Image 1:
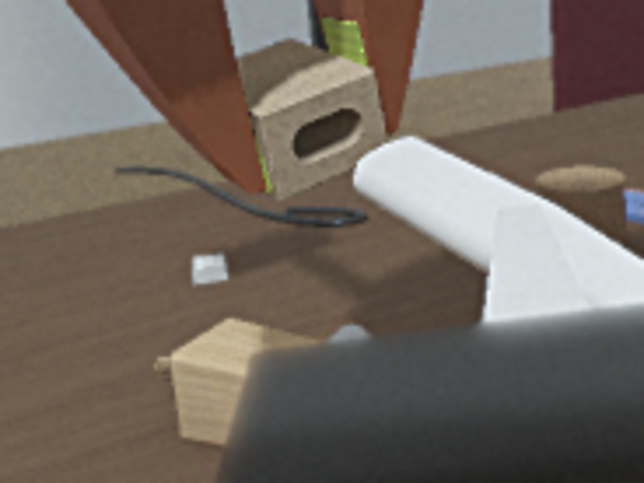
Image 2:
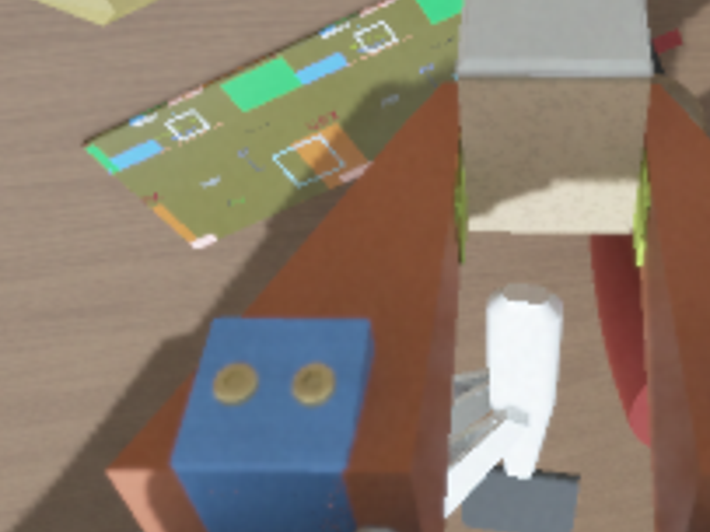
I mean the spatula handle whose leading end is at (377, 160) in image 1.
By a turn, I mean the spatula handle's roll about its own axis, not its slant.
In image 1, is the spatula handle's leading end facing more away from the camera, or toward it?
Away
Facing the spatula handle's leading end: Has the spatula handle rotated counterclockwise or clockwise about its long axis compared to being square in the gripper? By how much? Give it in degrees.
Clockwise, 7 degrees
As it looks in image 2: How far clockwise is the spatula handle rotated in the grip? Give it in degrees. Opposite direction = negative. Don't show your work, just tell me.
7
